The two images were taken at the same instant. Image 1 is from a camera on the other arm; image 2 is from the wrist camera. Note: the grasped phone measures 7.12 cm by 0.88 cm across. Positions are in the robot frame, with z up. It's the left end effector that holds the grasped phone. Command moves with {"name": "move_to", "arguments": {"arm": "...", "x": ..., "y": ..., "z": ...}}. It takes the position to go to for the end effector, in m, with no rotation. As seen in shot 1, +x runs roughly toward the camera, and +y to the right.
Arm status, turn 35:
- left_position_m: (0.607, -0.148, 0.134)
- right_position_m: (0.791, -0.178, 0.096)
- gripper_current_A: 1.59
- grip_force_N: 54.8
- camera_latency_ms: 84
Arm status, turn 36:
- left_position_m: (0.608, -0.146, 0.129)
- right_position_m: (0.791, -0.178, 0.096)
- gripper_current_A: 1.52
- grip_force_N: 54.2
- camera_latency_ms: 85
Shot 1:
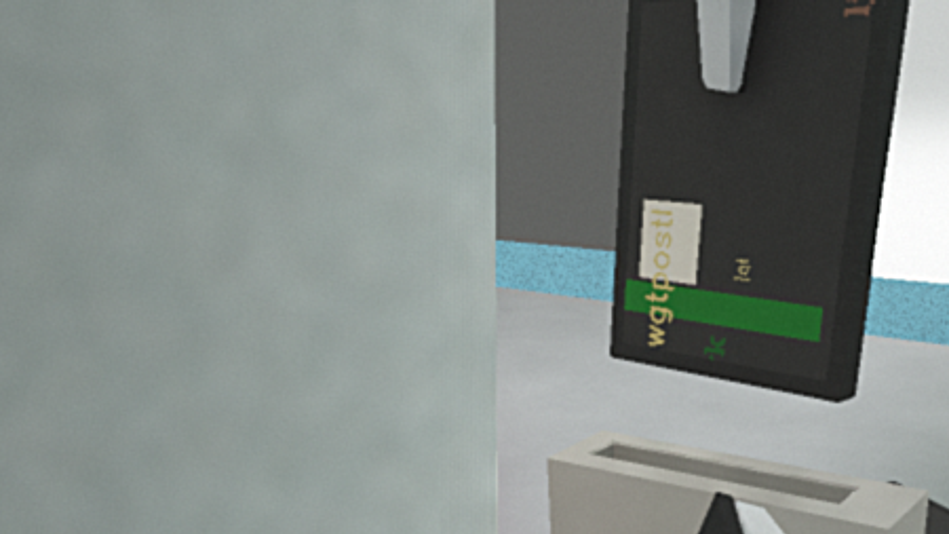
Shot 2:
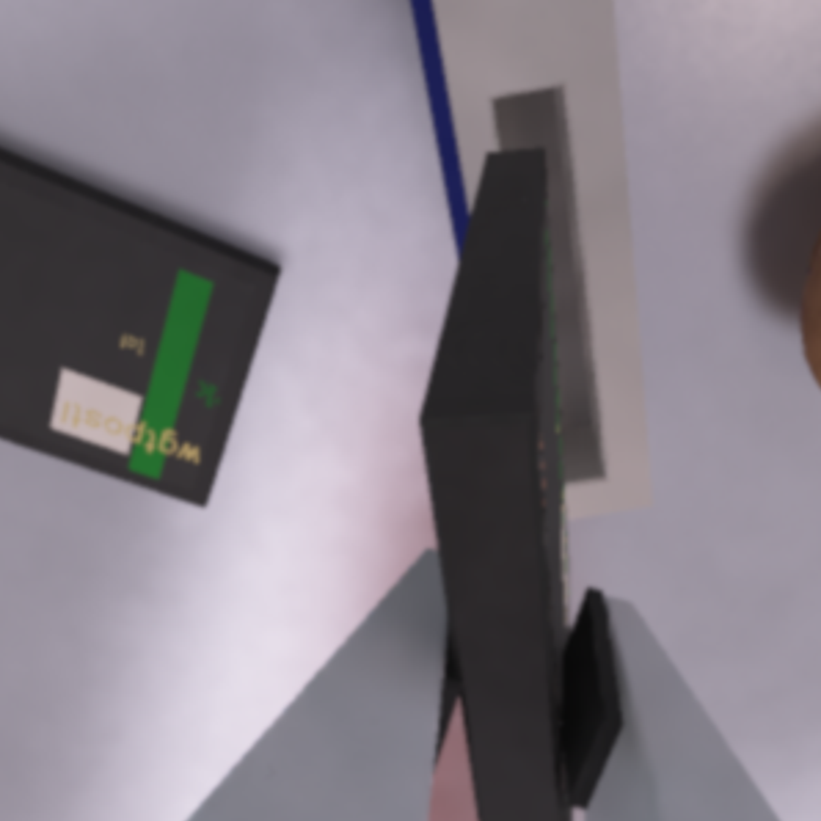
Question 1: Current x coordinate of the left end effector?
0.608

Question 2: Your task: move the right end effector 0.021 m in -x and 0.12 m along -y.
{"name": "move_to", "arguments": {"arm": "right", "x": 0.770, "y": -0.298, "z": 0.096}}

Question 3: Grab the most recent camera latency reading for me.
85 ms
